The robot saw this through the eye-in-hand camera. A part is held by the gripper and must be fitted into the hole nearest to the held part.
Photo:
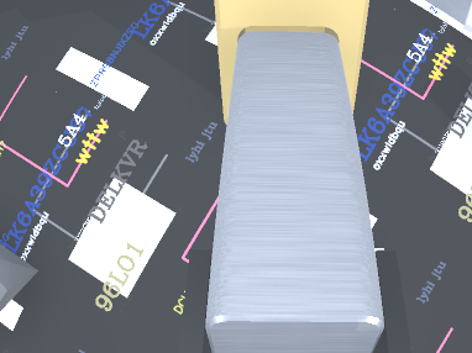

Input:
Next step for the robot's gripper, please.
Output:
It's lined up and straight, so push it straight in.
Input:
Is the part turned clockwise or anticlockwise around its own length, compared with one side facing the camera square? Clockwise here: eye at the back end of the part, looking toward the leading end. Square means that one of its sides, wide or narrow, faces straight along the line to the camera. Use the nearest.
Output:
clockwise
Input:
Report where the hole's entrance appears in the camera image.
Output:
[287, 68]
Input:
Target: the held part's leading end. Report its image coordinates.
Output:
[287, 72]
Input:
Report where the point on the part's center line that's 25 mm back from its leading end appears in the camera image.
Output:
[288, 115]
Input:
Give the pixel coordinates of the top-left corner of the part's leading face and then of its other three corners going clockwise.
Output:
[239, 32], [337, 34], [329, 109], [243, 108]
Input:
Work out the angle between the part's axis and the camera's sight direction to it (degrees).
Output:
32
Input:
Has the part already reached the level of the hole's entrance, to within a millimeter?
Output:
no
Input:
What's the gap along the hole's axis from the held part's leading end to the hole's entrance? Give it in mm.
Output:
3.3 mm
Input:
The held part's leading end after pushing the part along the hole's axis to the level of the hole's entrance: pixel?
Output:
[287, 67]
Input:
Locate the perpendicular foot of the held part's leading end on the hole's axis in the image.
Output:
[287, 72]
